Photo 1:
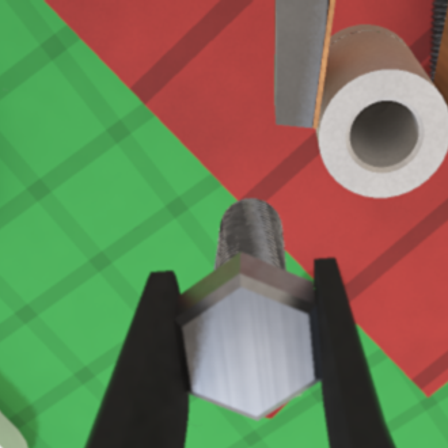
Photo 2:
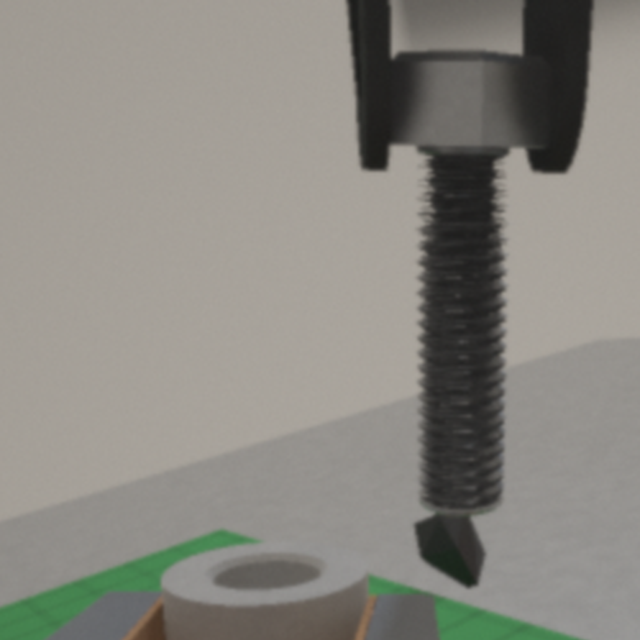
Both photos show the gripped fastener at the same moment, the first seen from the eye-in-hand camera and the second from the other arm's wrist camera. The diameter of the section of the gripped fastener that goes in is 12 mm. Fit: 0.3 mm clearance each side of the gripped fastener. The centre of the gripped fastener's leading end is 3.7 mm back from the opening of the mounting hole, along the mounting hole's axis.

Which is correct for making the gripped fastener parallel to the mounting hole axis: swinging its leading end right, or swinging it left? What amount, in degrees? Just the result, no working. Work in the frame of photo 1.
Right, 1°
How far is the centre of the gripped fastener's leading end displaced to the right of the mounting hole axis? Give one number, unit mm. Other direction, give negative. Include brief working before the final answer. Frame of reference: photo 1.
Leading end at (250, 227), mounting hole at (384, 135)
Gap along the axis ≈ 3.7 mm
Pushed straight in, it lands at (250, 219)
Its miss has a component of 146.1 px left
Scale that way ≈ 5.4 px/mm
Offset = 146.1 / 5.4 = 27.1 mm
Answer: -27.1
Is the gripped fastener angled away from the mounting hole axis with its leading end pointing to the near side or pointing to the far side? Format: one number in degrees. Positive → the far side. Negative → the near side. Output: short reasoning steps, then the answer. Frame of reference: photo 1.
If it were straight, the gripped fastener would be seen about 23° from end-on
It's seen about 17° from end-on
Its tail end leans 23 - 17 = 6° to the near side, so its leading end points to the far side
Answer: 6
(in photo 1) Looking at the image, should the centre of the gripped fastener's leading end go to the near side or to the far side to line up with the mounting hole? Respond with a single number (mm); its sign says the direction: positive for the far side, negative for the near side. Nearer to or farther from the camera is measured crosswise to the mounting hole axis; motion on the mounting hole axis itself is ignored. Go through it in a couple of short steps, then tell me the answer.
Photo 1: leading end at (250, 227), mounting hole at (384, 135)
Photo 2: leading end at (461, 502), mounting hole at (267, 570)
Let g be the gap along the axis, d the offset away from photo 1's camera, and s the offset to the right in photo 1
s ≈ -27.0 mm
In photo 1 it looks 5.3 mm out along the axis: 0.33 g + 0.92 d + 0.23 s = 5.3
In photo 2 it looks 7.5 mm out along the axis: 0.95 g + 0.3 d - 0.02 s = 7.5
Solving: g = 3.8 mm, d = 11.1 mm
Answer: -11.1
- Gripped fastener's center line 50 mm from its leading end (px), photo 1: (249, 336)
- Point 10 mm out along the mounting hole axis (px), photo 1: (392, 153)
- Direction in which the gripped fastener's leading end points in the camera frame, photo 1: [0.03, -0.40, 0.92]
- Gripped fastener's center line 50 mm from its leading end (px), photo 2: (463, 108)
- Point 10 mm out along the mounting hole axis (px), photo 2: (262, 488)
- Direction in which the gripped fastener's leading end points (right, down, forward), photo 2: [-0.02, 0.94, 0.34]
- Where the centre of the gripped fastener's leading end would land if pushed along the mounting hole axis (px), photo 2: (461, 528)
